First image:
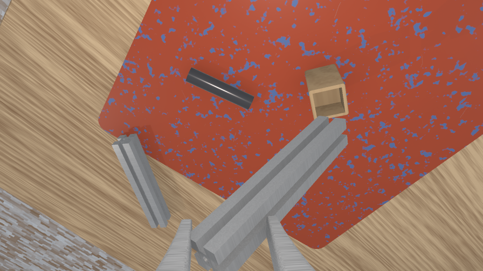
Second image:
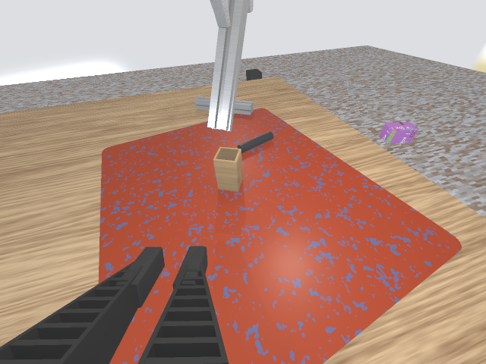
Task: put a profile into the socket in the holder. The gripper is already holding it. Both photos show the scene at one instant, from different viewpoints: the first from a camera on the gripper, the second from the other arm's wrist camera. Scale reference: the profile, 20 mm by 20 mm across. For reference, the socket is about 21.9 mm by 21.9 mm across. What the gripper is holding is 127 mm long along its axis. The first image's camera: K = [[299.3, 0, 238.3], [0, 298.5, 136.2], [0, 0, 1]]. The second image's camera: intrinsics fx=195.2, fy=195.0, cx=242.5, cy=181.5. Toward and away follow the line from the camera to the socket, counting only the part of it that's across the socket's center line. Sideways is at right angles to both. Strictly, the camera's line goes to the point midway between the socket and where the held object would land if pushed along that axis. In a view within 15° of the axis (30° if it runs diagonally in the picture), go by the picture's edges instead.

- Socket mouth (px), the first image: (329, 103)
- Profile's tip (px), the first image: (333, 129)
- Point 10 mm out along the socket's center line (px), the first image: (330, 108)
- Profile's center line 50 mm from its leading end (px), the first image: (295, 168)
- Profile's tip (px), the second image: (219, 129)
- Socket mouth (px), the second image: (227, 154)
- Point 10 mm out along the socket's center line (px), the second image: (226, 146)
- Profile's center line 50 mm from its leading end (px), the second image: (226, 79)
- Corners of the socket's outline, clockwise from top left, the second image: (221, 147), (238, 149), (234, 160), (215, 158)
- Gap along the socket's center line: 29.8 mm
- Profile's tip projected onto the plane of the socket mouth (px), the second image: (222, 152)
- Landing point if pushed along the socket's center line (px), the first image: (327, 110)
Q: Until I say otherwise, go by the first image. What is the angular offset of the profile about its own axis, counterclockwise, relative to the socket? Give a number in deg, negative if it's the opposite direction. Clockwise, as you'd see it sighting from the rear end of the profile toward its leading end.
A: -2
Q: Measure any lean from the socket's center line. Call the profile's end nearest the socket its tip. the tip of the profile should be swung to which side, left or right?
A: left
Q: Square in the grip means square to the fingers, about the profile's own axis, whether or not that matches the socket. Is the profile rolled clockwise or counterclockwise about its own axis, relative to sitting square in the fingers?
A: Counterclockwise
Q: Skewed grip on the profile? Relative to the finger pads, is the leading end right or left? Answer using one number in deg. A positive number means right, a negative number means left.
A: 45
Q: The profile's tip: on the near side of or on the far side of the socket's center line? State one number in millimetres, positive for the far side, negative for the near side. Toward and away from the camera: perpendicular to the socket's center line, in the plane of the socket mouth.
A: 6.1
